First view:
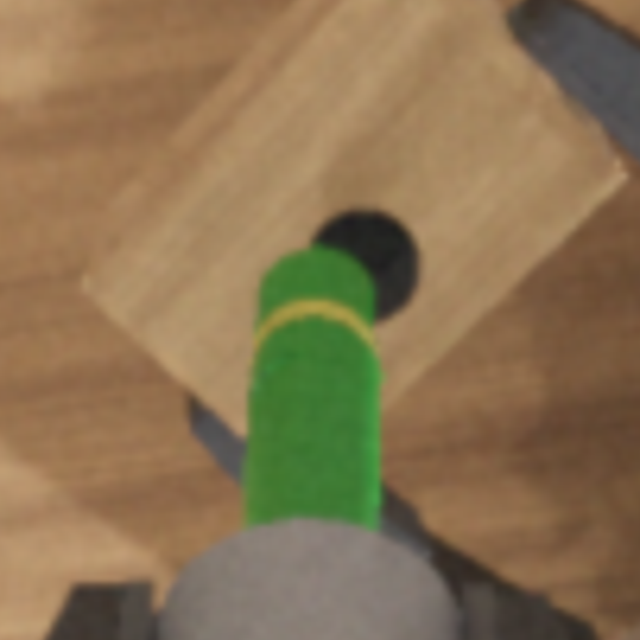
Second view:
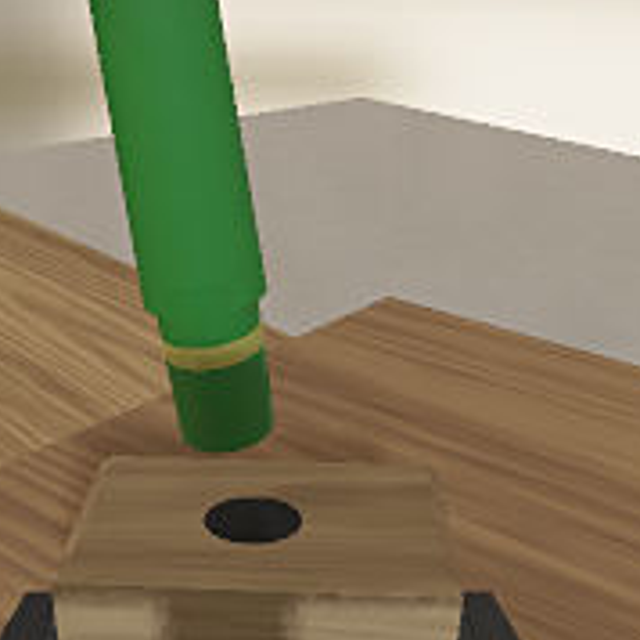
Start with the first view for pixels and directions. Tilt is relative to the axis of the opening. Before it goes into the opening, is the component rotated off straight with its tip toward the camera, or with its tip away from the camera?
It's rotated with its tip toward the camera.

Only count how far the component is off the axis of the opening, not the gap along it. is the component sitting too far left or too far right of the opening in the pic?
too far left
